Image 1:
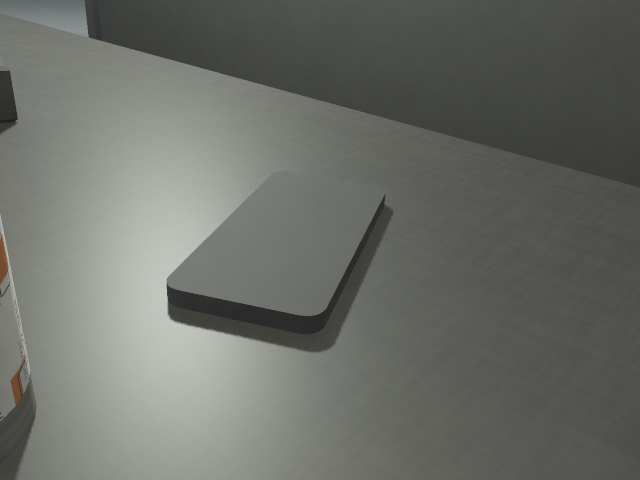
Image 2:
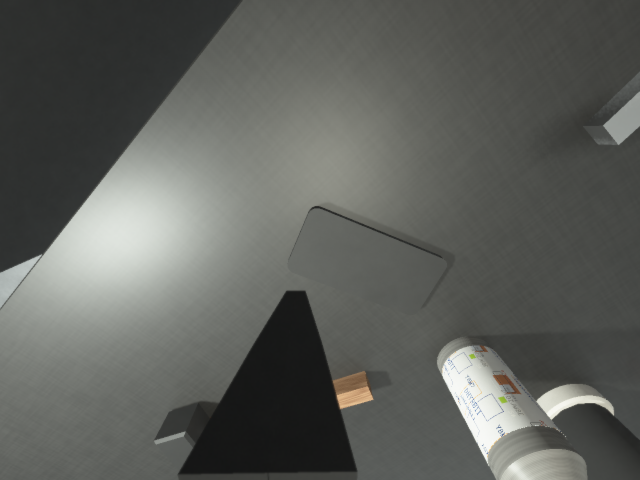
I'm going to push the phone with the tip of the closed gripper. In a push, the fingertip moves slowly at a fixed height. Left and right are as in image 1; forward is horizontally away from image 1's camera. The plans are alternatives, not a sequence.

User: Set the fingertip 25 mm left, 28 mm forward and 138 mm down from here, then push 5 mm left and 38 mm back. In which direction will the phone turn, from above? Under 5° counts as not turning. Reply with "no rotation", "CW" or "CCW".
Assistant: no rotation

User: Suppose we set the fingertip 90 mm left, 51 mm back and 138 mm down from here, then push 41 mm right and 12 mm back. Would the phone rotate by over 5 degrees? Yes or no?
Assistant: No

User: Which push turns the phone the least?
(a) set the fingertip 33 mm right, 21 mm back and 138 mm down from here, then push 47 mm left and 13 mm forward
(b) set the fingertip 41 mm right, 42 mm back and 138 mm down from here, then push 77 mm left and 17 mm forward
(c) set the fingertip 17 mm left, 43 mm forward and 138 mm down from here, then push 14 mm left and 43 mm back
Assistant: (c)

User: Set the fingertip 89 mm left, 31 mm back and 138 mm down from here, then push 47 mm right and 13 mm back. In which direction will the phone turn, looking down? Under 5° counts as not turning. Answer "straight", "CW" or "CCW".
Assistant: CW

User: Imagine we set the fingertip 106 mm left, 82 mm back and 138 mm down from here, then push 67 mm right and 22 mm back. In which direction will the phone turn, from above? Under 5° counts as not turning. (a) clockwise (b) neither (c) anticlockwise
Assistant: c

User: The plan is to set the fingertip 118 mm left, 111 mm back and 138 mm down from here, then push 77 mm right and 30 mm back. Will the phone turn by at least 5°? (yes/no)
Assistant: yes

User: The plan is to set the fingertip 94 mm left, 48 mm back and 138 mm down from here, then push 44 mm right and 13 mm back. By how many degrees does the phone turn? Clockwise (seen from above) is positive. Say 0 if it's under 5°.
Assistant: 0

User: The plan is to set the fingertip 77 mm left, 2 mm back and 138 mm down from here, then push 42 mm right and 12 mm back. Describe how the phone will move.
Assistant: It slides, and turns clockwise by about 20° (seen from above).

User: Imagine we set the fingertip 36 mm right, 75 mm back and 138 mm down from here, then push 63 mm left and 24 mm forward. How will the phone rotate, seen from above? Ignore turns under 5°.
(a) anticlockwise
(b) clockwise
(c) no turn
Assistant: a

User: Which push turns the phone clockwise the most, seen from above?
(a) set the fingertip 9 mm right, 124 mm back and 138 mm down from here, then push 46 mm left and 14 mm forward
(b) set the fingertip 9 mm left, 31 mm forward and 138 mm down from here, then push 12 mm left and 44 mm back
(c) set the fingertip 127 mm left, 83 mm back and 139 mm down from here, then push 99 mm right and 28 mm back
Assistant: (a)

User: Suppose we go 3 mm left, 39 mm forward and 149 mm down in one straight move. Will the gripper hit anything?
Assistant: Yes
